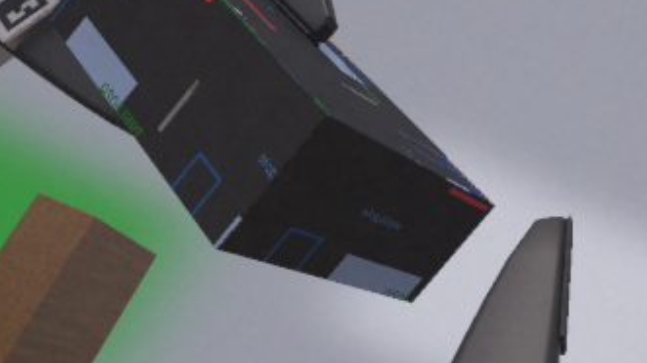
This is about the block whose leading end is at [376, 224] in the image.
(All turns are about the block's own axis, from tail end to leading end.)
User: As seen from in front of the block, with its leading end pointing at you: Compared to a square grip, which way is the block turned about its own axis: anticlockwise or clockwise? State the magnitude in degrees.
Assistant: anticlockwise, 16.4 deg
